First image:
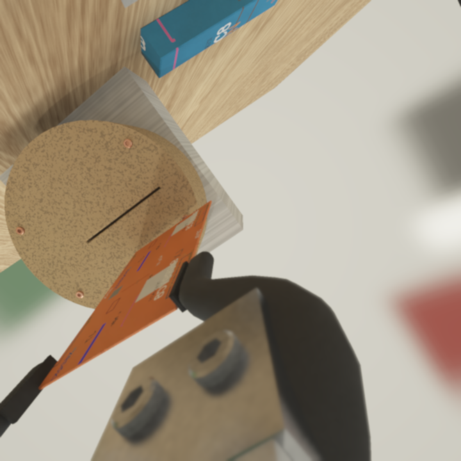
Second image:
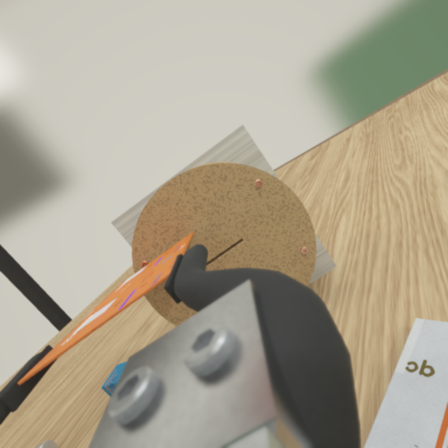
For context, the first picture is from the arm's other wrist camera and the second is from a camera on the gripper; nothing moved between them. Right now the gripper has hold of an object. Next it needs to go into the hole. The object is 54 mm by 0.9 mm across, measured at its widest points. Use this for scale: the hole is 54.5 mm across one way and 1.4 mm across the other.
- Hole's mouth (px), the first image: [122, 215]
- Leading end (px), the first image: [172, 227]
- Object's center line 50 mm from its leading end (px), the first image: [143, 279]
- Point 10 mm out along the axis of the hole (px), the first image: [114, 220]
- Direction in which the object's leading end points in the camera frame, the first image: [0.04, -0.40, 0.92]
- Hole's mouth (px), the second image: [205, 265]
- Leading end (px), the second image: [155, 259]
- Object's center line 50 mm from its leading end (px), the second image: [131, 286]
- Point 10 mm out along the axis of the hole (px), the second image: [205, 272]
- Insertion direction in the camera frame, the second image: [-0.03, -0.22, 0.98]
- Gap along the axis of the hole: 3.6 mm
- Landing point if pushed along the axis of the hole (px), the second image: [157, 257]
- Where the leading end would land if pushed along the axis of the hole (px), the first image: [173, 225]

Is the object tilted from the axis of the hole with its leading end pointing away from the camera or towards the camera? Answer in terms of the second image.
Away

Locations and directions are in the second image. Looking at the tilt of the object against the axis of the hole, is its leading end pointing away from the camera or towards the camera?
Away
